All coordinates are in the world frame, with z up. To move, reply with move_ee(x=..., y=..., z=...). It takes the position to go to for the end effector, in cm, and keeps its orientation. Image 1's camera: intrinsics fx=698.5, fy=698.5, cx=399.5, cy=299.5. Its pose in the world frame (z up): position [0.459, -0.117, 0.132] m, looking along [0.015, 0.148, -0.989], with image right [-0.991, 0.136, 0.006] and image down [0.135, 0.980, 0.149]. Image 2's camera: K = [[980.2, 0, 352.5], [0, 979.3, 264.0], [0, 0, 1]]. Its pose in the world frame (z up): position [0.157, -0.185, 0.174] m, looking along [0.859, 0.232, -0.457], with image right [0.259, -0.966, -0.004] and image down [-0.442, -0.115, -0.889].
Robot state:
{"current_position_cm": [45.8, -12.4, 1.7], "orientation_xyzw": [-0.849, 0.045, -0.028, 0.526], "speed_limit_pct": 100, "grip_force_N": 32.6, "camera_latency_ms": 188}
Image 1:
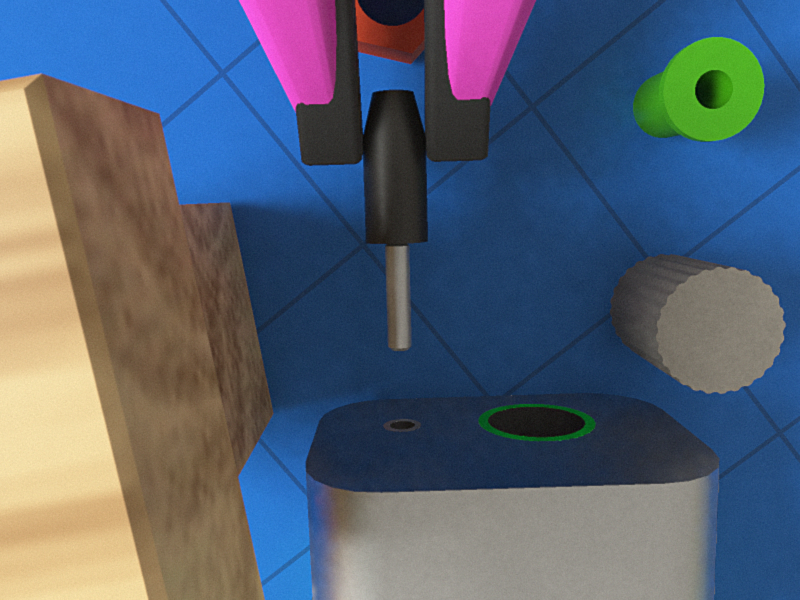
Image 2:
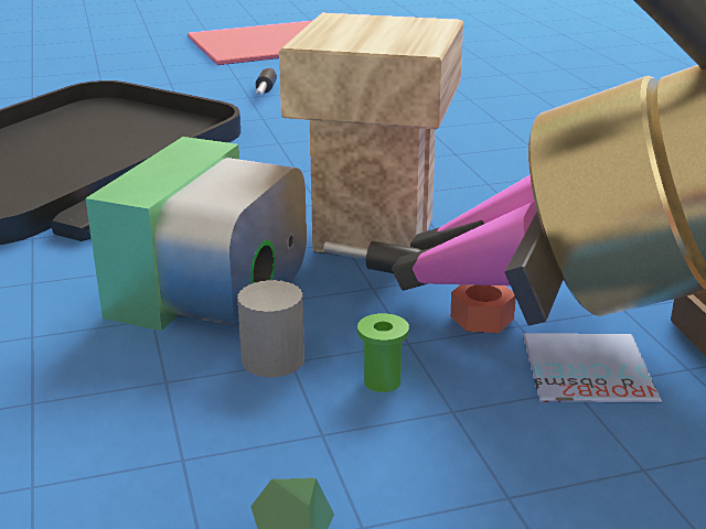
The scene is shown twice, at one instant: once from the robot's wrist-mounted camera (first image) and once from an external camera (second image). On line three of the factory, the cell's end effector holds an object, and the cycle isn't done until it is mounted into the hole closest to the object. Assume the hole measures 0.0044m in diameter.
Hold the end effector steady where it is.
move_ee(x=45.8, y=-12.4, z=1.7)
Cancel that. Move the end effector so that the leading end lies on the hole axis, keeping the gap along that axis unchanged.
move_ee(x=45.8, y=-12.4, z=1.7)
